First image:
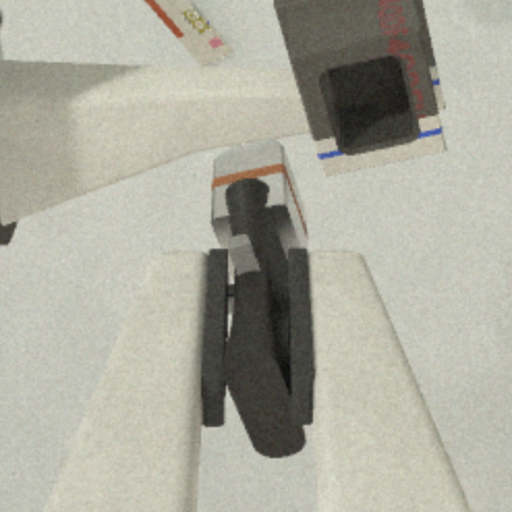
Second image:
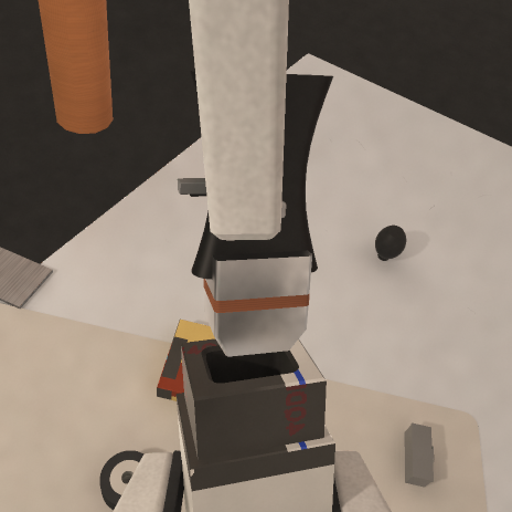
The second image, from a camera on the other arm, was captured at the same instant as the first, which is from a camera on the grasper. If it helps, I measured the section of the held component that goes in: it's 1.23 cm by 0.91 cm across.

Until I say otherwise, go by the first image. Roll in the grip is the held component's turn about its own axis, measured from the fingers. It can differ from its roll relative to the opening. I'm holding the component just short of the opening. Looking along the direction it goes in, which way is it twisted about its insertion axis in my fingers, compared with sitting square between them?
Counterclockwise

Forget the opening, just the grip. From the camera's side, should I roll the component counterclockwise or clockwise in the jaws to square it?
clockwise

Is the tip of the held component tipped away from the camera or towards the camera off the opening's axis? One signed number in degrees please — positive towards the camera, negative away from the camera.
3

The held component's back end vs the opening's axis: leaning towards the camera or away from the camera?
Away

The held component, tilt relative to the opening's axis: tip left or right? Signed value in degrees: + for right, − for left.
0
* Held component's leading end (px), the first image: (259, 168)
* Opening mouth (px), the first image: (370, 106)
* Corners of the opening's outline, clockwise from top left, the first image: (321, 73), (398, 56), (417, 137), (343, 153)
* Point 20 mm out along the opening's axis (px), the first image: (386, 202)
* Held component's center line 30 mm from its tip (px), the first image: (263, 367)
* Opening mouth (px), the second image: (248, 359)
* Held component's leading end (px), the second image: (252, 342)
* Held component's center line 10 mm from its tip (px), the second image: (255, 274)
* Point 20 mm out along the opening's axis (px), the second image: (246, 249)
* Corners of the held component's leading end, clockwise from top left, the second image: (217, 333), (276, 328), (290, 350), (226, 356)
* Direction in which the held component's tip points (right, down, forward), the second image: [-0.04, 0.93, 0.36]
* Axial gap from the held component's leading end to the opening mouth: 0.0120 m
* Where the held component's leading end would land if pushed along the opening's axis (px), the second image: (254, 414)
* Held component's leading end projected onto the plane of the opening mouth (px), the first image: (259, 113)
